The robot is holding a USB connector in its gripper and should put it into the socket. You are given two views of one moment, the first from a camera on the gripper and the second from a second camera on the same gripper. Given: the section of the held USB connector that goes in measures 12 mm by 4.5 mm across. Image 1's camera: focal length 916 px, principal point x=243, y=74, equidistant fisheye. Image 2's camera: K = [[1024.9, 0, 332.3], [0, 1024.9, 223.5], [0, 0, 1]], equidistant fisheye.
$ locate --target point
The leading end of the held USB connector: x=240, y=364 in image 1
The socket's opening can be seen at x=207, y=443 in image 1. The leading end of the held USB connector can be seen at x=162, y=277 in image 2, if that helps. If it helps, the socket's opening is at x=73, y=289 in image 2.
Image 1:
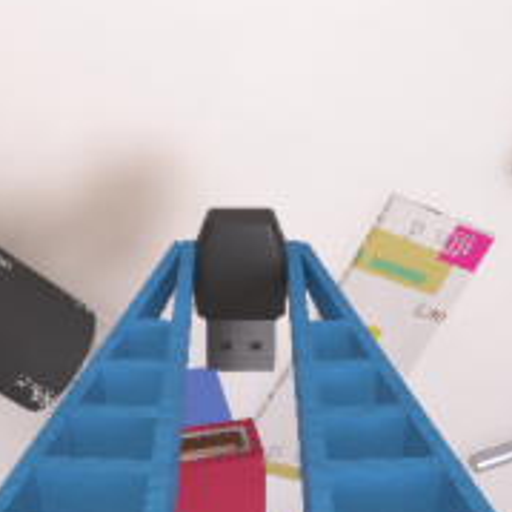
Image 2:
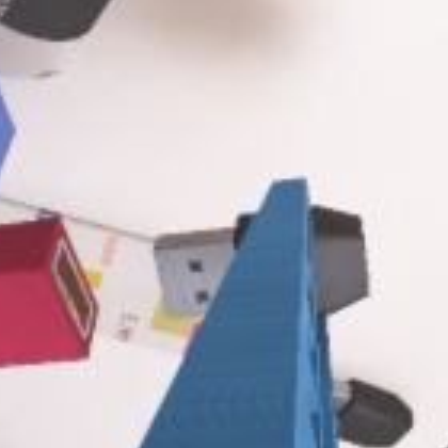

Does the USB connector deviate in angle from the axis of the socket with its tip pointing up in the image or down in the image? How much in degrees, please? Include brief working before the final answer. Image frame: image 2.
Tip at x=162, y=277
20 mm back along its center line: x=298, y=263
If it were straight, that would be at x=297, y=262
The difference has a component of 1.2 px down in the image
At about 7.01 px/mm, that's 1.2 / 7.01 = 0.2 mm
Its back end leans asin(0.2 / 20) = 1° that way, so its tip points up in the image
So: Up, 1 degree

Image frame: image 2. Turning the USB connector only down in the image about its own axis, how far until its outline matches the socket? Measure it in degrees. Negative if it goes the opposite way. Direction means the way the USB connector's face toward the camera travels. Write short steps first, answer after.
Across its tip, its midline runs from x=153, y=242 to x=170, y=311
Matched to the socket, that would run from x=152, y=247 to x=171, y=305
So it's rolled about 12° up in the image
So: 12

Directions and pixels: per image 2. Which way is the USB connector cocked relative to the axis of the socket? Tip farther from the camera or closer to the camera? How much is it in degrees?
Closer, 2 degrees

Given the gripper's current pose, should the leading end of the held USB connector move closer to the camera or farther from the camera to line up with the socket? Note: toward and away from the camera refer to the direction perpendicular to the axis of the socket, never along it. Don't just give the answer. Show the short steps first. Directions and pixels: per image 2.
Image 2: tip at x=162, y=277, socket at x=73, y=289
Image 1: tip at x=240, y=364, socket at x=207, y=443
Let g be the gap along the axis, d the offset away from image 2's camera, and s the offset downward in image 2
s ≈ -0.3 mm
In image 2 it looks 13.2 mm out along the axis: 0.94 g + 0.35 d = 13.2
In image 1 it looks 6.7 mm across the axis (right is positive): 0.58 d + 0.82 s = 6.7
Solving: g = 9.6 mm, d = 12.0 mm
So: Closer

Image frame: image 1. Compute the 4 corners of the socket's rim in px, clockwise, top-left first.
x=170, y=439, x=240, y=429, x=246, y=447, x=174, y=458

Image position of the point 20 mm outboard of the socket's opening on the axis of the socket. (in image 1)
x=202, y=353

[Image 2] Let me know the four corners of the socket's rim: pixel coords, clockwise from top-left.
x=62, y=244, x=90, y=308, x=84, y=333, x=54, y=269

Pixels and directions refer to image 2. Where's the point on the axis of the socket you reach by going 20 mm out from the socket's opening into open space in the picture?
x=214, y=273

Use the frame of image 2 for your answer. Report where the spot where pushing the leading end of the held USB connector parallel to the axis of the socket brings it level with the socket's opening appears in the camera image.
x=101, y=284

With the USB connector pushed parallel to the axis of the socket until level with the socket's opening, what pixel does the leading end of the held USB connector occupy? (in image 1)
x=242, y=405

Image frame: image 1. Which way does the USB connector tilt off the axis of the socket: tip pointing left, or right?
Left

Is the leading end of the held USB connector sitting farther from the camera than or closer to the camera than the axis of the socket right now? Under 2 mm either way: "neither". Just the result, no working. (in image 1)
Farther
